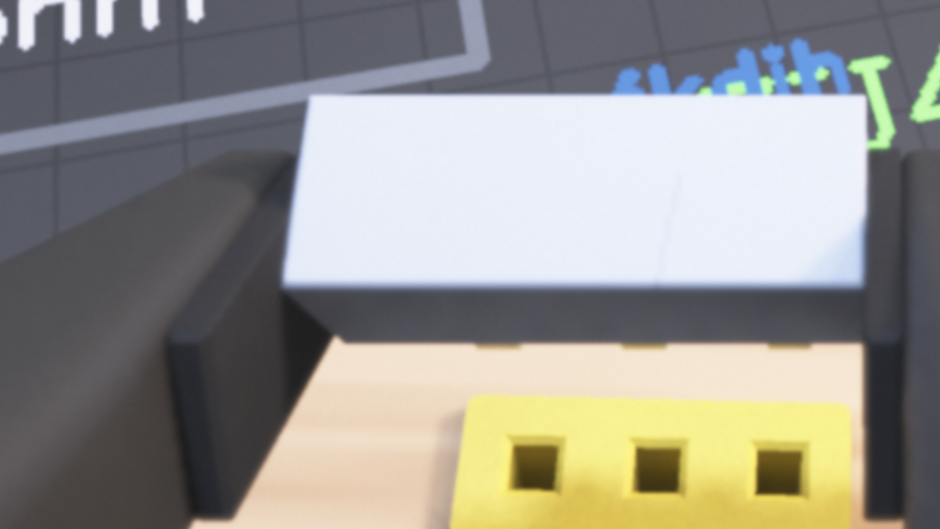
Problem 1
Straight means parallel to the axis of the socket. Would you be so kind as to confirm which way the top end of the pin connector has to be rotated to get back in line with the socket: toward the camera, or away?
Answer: Away

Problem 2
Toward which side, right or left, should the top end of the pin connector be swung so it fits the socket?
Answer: right

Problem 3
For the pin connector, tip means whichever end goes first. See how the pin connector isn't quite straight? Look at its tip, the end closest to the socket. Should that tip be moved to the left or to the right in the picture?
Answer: Left
